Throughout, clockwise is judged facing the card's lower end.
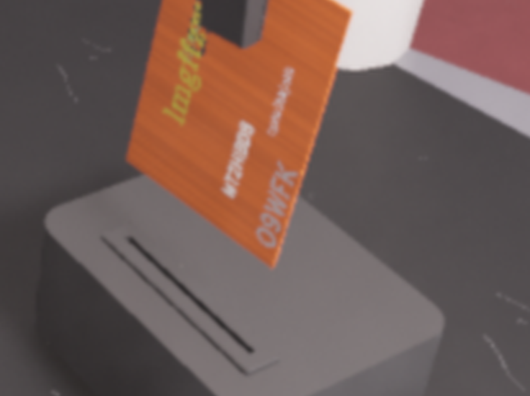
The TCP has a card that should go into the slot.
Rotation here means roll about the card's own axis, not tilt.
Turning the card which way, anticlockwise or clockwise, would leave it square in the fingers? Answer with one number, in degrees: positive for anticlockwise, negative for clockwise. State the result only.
0
